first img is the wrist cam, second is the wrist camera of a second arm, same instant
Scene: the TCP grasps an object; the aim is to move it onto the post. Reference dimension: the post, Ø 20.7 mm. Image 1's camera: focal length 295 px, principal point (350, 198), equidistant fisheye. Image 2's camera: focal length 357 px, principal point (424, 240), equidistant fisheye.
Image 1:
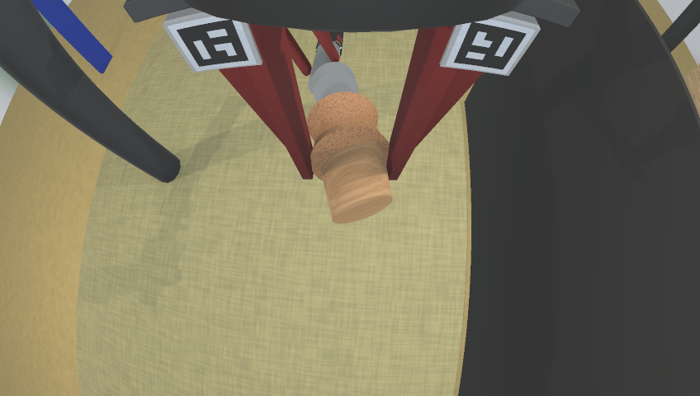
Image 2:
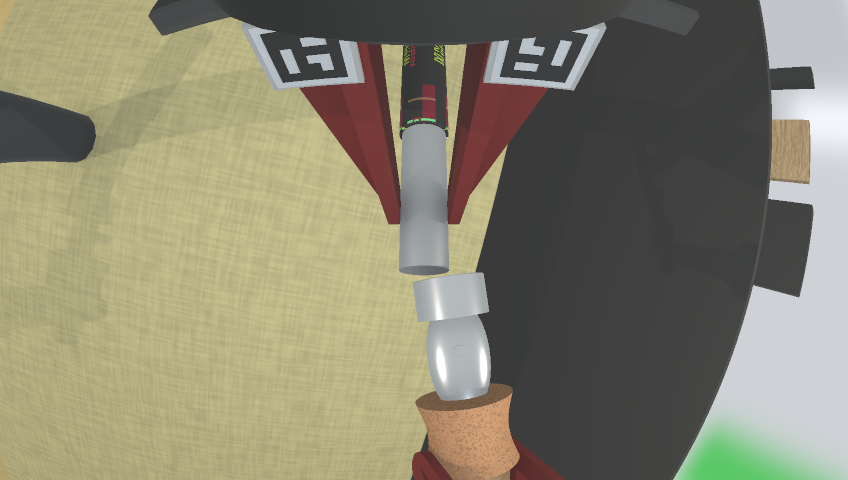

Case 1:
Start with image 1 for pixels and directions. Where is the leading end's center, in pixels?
(333, 80)

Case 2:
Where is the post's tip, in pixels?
(322, 85)

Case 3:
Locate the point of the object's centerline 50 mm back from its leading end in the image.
(343, 123)

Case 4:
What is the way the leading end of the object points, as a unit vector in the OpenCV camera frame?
[-0.15, -0.78, 0.61]

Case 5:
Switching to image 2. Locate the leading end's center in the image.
(448, 278)

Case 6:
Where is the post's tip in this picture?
(424, 270)

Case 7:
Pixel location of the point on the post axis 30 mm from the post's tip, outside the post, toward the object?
(424, 344)

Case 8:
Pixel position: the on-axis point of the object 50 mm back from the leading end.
(464, 398)

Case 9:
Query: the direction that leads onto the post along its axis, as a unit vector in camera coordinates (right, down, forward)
[0.00, -0.96, 0.28]

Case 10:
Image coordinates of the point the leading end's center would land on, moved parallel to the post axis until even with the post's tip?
(447, 270)

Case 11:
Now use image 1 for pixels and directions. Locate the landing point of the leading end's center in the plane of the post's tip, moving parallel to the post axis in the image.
(333, 78)

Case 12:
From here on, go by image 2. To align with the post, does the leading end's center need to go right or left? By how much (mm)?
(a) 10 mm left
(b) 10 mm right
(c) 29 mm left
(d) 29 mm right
a

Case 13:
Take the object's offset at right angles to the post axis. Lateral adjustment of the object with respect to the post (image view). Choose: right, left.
Left

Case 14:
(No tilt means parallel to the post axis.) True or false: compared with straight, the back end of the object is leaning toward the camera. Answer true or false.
false

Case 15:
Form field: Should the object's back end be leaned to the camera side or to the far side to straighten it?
The back end should be leaned 5.4° to the camera side.

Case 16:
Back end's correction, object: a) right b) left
b

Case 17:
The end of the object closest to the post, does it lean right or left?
It leans left.

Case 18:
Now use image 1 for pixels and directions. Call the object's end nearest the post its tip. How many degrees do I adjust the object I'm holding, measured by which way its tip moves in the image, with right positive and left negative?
9.1°

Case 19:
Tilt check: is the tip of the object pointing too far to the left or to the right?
left
